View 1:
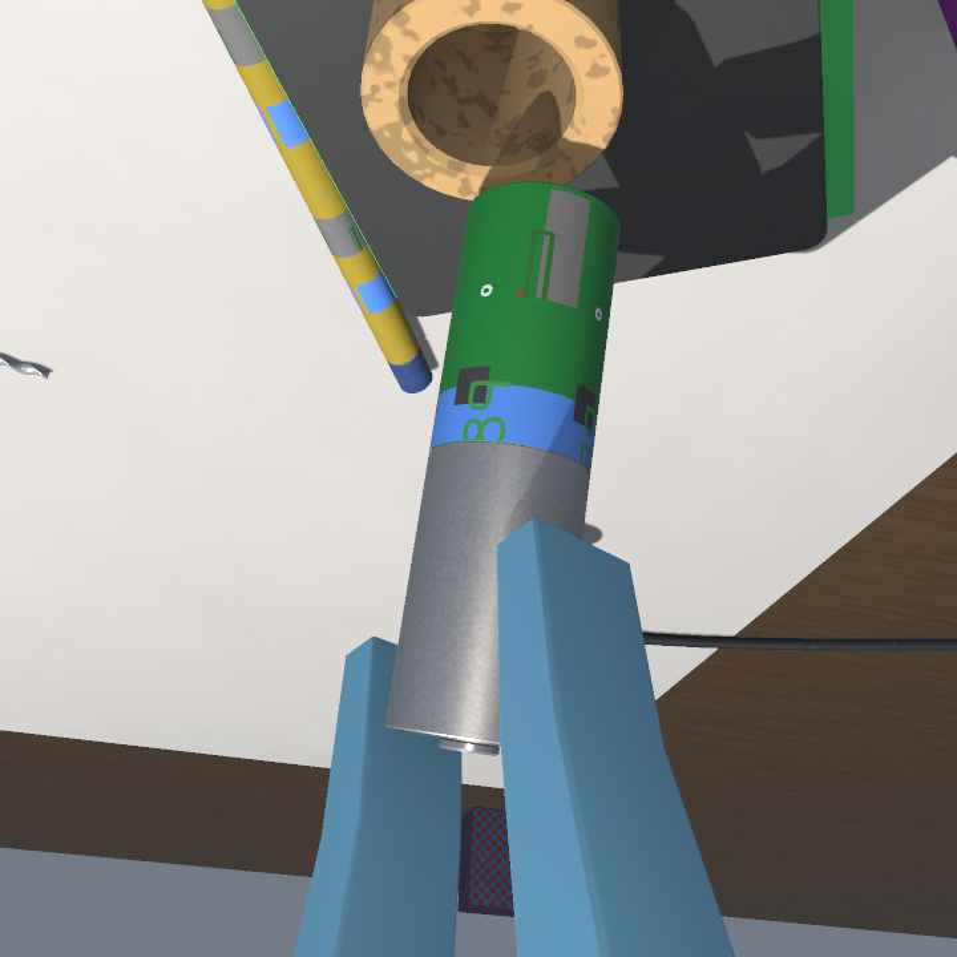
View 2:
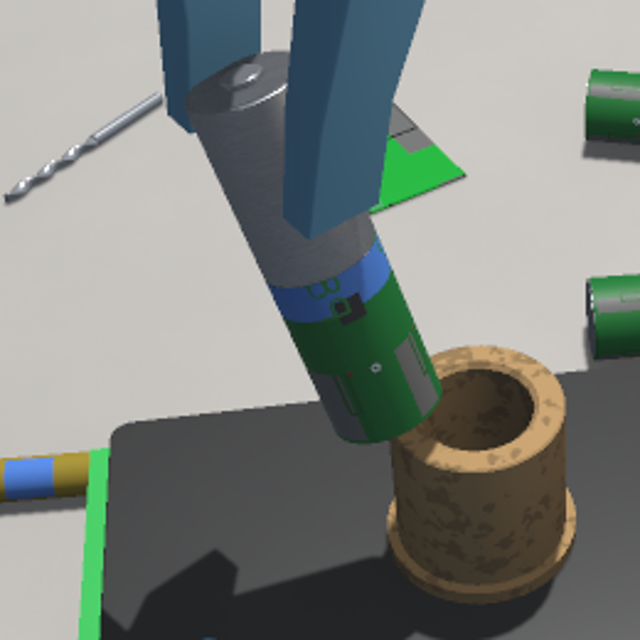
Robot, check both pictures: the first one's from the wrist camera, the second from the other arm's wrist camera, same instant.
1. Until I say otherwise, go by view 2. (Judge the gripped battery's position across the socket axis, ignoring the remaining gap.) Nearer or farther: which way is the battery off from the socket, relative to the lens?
Nearer
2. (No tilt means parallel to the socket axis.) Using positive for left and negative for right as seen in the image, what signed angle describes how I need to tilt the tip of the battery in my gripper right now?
16°
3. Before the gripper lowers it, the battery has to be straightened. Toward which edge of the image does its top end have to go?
Right
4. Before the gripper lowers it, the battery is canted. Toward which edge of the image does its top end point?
Left
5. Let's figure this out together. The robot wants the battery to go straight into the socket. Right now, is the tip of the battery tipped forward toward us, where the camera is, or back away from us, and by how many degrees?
Forward toward us, 11 degrees.
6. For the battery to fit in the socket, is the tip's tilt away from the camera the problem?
No
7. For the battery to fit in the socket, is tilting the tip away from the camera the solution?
Yes
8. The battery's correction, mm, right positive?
16.2 mm
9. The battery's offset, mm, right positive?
-16.2 mm
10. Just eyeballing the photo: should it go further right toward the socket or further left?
It should go further right.
